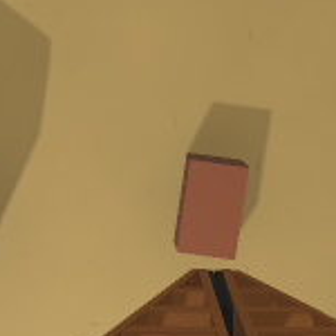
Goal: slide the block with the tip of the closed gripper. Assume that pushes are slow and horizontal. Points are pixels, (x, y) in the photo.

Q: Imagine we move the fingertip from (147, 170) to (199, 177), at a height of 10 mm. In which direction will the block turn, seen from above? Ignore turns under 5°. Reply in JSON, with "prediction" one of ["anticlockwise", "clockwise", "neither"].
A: {"prediction": "clockwise"}
